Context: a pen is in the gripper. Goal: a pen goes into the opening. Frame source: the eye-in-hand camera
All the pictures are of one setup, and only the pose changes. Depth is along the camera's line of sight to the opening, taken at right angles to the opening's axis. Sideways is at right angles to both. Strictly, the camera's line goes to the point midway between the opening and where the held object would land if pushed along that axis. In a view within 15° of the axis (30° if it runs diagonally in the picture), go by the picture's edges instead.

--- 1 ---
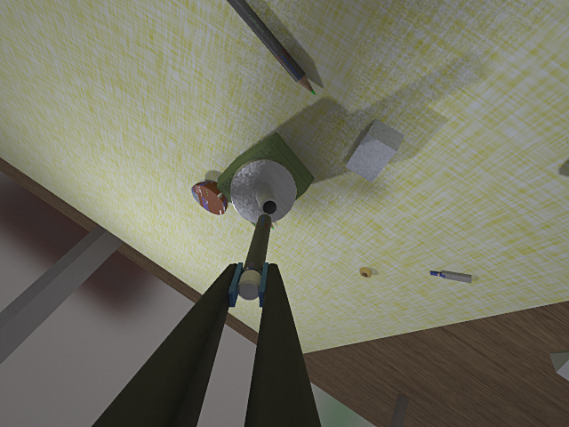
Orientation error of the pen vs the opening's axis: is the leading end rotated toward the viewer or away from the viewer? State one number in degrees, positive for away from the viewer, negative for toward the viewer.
4
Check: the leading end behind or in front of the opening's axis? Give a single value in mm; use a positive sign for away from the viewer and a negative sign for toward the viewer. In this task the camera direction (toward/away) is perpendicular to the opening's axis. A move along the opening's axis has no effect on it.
-1.6
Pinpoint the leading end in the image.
(266, 213)

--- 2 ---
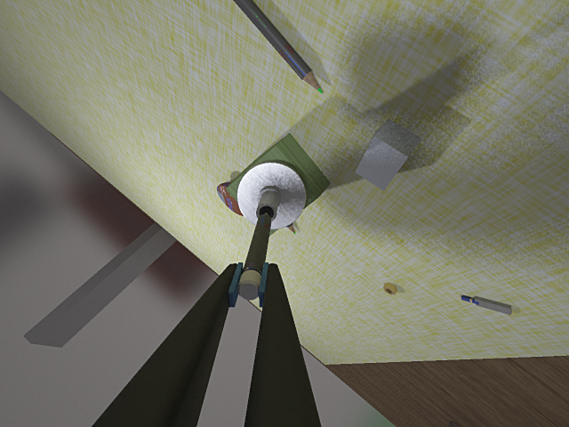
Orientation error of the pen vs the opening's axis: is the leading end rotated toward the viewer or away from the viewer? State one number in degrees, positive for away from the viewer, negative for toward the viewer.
0
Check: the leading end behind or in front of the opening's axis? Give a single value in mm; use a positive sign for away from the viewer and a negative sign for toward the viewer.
0.0
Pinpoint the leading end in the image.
(266, 213)

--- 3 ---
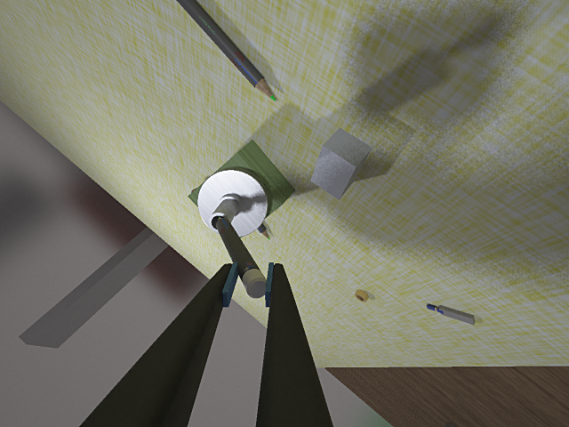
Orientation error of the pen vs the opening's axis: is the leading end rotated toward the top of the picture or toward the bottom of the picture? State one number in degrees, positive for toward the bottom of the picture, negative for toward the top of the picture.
1
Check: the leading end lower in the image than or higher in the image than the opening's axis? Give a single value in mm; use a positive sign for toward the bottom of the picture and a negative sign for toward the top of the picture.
-3.8
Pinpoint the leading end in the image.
(219, 217)

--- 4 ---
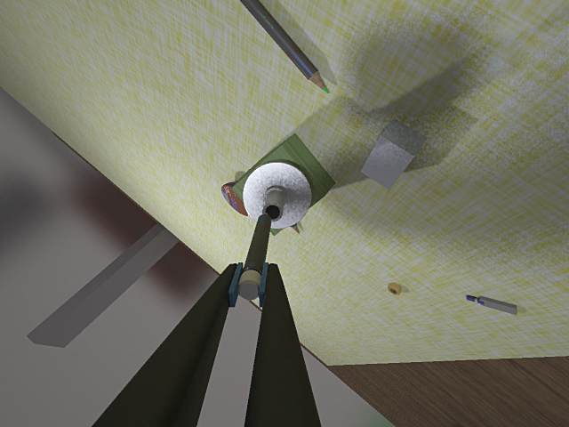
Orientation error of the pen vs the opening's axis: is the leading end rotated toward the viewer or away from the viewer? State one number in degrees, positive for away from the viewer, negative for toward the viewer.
0
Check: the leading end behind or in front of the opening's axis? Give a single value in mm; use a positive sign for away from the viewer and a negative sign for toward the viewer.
1.2
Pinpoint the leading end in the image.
(266, 213)

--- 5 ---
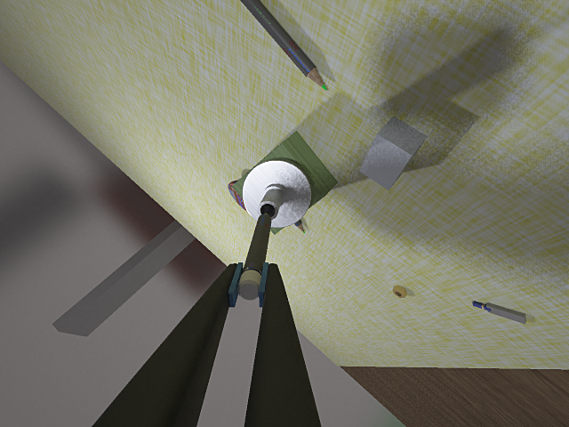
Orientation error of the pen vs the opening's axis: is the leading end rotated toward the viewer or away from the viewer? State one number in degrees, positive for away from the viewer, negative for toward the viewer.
2
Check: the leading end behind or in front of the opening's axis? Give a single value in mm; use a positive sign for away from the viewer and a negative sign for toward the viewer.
2.0
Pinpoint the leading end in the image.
(266, 213)

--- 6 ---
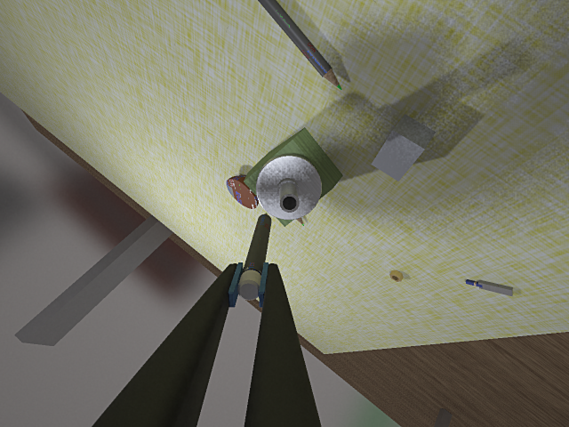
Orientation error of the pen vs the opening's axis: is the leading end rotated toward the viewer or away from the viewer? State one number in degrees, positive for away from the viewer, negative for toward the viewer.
1
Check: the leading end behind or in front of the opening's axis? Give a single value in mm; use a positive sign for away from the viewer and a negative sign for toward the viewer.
2.9
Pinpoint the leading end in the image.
(266, 213)

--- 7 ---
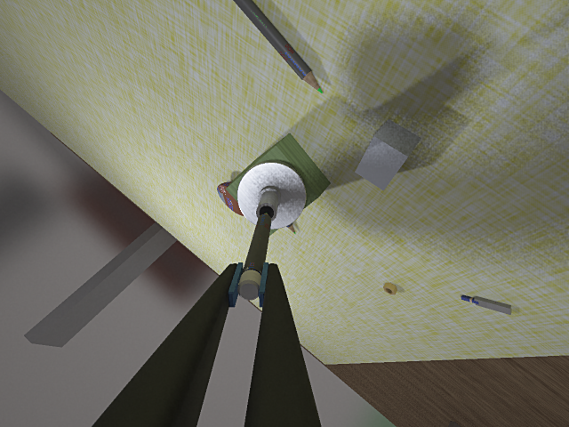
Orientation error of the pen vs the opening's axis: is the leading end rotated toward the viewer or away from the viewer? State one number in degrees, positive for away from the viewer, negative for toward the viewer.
0
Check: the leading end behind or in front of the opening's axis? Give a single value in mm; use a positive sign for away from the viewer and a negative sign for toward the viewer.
0.0
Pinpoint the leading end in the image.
(266, 213)

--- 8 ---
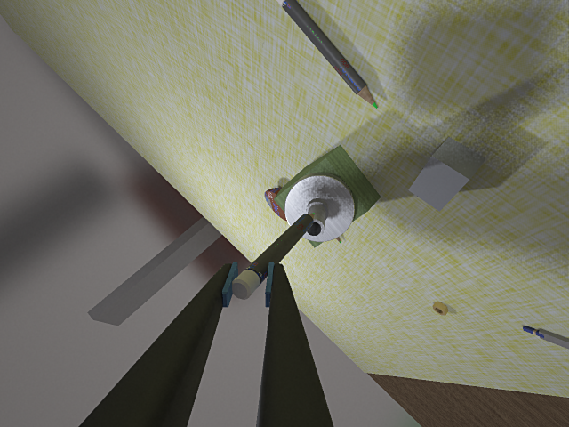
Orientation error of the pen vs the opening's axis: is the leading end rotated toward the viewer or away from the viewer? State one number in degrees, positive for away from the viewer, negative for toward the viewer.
-3
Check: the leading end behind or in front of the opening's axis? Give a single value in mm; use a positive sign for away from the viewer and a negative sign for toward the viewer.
-12.4
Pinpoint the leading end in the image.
(313, 213)
